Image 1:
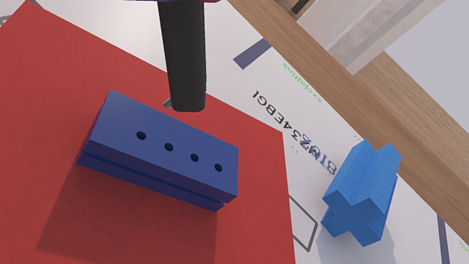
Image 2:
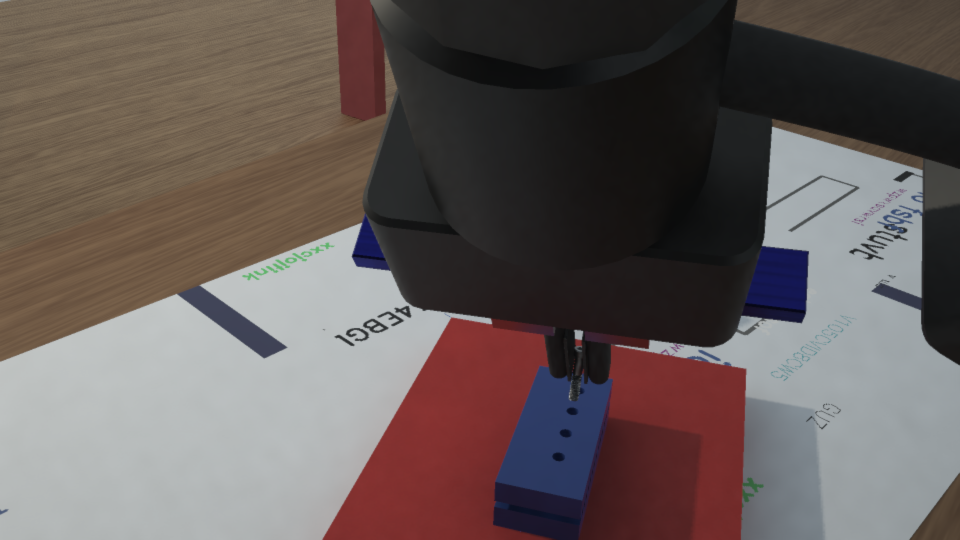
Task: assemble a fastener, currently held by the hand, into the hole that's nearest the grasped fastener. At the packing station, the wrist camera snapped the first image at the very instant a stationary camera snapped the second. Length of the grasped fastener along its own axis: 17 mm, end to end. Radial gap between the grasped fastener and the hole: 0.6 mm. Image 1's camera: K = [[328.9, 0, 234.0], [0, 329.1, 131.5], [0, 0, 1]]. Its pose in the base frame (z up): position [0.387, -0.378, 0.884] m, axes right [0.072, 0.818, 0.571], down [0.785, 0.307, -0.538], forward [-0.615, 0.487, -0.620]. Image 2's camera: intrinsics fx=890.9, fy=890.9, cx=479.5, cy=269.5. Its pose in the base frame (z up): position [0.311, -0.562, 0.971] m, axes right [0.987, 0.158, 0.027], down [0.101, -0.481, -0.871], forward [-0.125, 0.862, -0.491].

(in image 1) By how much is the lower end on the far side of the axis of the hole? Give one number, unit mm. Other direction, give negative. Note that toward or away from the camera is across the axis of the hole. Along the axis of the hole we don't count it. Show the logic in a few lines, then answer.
Image 1: lower end at [166, 105], hole at [141, 135]
Image 2: lower end at [573, 399], hole at [558, 456]
Let g be the gap along the axis, d the offset away from image 1's camera, and s the offset to the right in image 1
s ≈ 0.8 mm
In image 1 it looks 13.2 mm out along the axis: 0.65 g + 0.76 d = 13.2
In image 2 it looks 2.8 mm across the axis (right is positive): -0.91 d + 0.41 s = 2.8
Solving: g = 23.5 mm, d = -2.7 mm
Final answer: -2.7
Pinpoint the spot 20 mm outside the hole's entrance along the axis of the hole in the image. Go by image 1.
[163, 105]
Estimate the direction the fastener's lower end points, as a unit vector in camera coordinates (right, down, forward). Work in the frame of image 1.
[-0.72, 0.42, 0.54]
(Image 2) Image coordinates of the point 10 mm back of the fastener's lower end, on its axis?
[578, 369]
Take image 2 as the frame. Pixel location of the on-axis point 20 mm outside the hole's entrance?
[563, 406]
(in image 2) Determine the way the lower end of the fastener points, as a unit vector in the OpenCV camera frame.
[-0.11, 0.94, 0.32]
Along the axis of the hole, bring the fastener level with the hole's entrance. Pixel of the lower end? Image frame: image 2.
[567, 458]
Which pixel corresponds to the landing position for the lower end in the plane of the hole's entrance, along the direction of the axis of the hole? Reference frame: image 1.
[139, 141]
